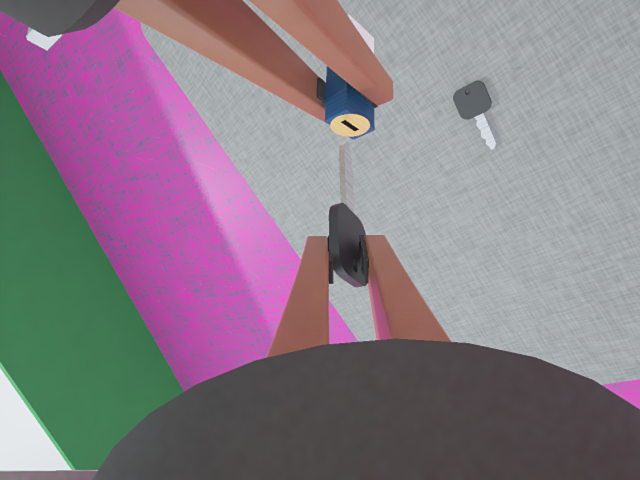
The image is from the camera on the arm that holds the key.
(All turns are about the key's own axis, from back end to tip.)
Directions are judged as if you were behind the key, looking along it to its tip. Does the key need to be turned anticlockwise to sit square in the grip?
No
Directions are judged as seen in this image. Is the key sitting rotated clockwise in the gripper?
No
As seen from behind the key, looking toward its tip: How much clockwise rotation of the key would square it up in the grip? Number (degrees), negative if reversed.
26
